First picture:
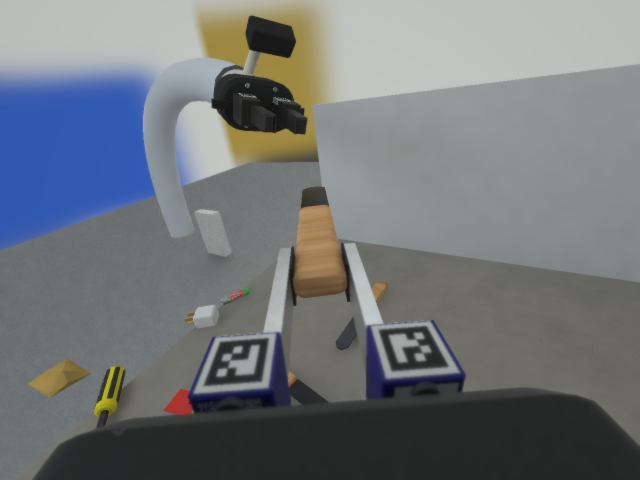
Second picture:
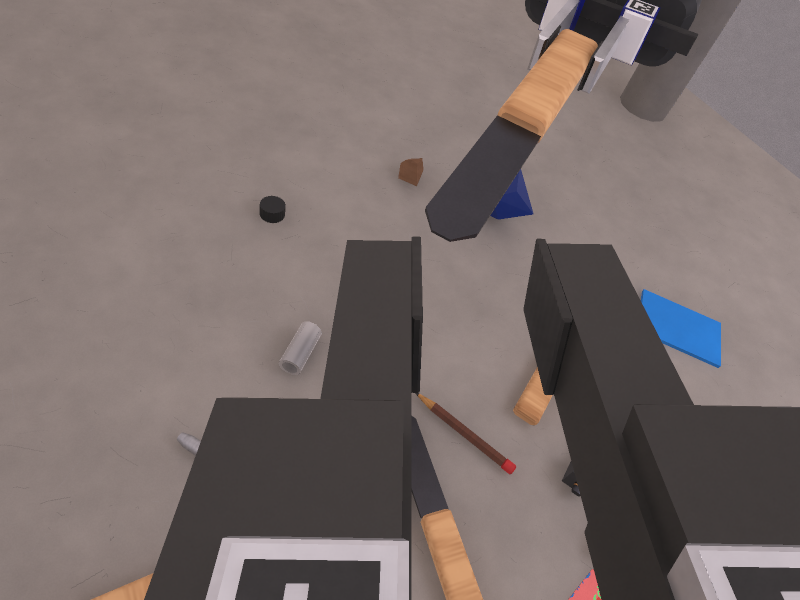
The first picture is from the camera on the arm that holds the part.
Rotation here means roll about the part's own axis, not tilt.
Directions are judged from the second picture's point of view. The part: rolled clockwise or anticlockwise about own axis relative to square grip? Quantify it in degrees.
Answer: Clockwise, 3.2°
